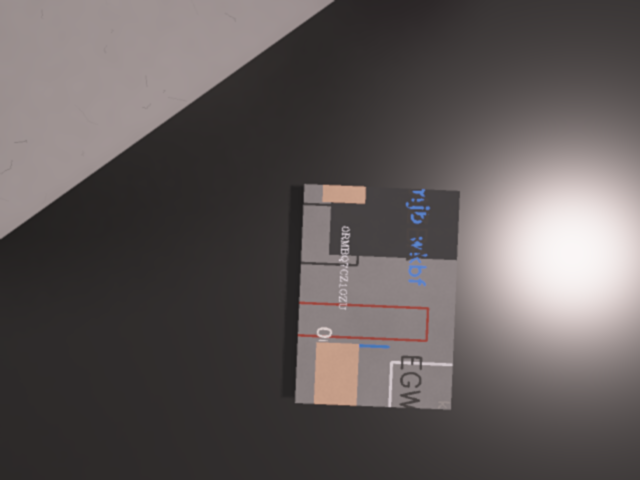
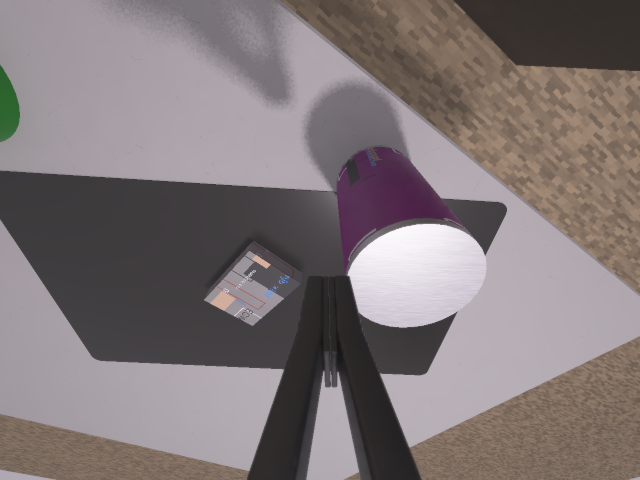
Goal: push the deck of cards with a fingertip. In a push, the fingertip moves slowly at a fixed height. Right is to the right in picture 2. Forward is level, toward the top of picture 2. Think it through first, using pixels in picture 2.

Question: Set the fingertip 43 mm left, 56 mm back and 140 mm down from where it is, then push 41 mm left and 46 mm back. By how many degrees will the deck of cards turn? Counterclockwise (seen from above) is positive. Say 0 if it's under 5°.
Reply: Center of mass: [252, 286]
Path: [277, 226] to [240, 266]
Looking along the push, its line passes 25 mm right of the center of mass.
Pushing on the right turns it counterclockwise.
Answer: 26
